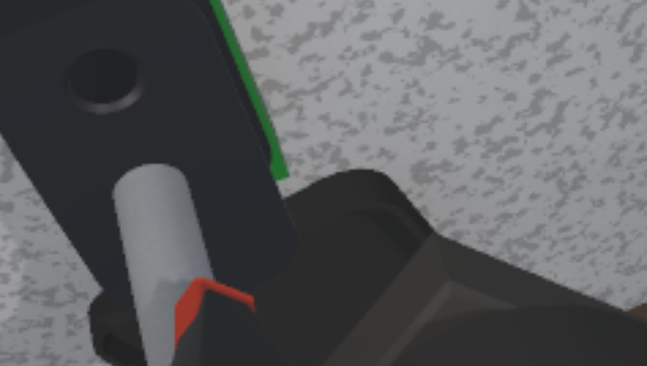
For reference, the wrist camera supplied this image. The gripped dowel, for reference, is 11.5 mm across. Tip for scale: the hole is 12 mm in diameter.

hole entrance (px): (104,80)
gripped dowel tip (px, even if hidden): (148,183)
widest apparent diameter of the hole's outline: 71 px
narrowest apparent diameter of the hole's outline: 55 px
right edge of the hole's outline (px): (139,75)
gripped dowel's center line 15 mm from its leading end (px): (166,256)
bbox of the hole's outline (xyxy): [68, 51, 139, 107]
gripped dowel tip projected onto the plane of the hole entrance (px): (133,93)
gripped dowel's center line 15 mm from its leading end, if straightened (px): (161,256)
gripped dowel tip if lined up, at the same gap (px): (116,171)
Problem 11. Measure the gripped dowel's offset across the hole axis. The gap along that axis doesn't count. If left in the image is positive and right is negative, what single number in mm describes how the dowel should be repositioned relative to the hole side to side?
+4.6 mm
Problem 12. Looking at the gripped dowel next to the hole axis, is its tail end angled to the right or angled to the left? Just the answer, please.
right
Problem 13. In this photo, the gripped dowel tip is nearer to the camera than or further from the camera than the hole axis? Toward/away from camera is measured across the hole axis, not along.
further
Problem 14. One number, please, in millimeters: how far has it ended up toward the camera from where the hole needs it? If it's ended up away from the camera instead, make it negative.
-3.7 mm
